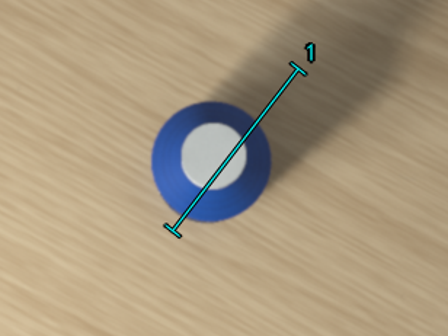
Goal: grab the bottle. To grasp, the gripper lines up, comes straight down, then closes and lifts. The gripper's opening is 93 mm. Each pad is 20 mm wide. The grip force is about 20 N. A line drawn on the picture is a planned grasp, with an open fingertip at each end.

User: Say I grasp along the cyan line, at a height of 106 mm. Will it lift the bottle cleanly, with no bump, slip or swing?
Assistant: Yes.
